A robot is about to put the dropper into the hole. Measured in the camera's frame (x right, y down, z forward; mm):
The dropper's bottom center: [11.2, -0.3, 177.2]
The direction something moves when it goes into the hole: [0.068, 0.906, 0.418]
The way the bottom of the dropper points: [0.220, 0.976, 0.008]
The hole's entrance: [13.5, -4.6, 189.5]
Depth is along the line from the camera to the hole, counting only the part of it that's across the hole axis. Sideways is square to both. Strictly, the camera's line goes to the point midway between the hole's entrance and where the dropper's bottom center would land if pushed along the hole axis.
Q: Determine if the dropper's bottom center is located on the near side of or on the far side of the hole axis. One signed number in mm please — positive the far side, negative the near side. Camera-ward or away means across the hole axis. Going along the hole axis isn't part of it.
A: -13.0

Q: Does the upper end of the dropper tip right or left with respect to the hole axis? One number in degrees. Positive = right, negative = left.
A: -10

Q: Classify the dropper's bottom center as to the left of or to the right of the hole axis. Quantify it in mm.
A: left, 1.7 mm

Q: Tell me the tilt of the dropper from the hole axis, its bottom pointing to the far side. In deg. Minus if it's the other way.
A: -24
